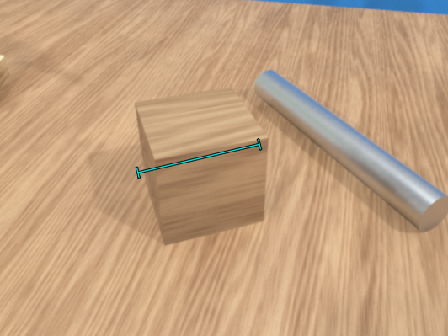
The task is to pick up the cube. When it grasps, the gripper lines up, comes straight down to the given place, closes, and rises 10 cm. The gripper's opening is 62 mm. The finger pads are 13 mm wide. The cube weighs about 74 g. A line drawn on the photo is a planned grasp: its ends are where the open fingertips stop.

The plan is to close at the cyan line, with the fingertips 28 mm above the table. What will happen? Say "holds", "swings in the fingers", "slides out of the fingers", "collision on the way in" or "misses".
holds
